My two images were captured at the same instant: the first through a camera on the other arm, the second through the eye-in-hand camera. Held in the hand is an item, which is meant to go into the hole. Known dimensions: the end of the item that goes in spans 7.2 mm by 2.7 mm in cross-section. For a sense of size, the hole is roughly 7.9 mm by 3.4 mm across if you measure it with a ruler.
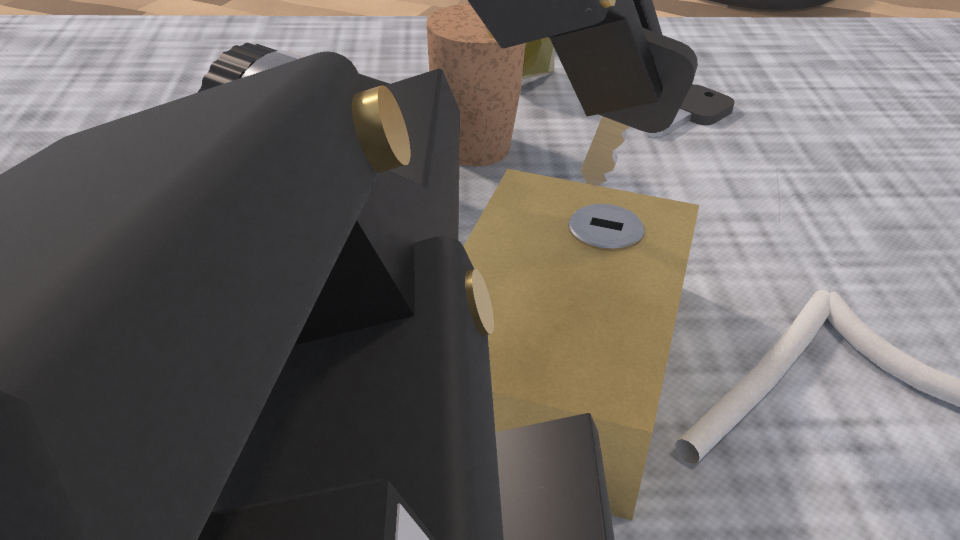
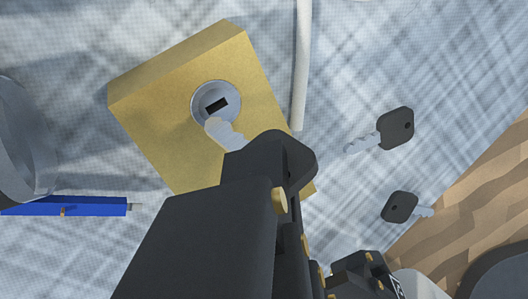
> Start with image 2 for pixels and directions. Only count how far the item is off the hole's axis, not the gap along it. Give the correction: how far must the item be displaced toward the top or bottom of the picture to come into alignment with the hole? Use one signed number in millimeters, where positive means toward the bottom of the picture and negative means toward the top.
-0.9 mm

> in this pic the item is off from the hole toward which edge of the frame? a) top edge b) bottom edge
b

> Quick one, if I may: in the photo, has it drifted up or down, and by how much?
Down, 0.9 mm

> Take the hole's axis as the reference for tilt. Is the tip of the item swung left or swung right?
It's swung left.

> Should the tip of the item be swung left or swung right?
It should be swung right.

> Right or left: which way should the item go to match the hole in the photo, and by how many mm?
Right, 5.0 mm

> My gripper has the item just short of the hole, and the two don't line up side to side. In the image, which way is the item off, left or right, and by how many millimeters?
Left, 5.0 mm

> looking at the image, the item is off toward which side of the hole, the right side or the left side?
the left side

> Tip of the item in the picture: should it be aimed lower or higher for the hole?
lower
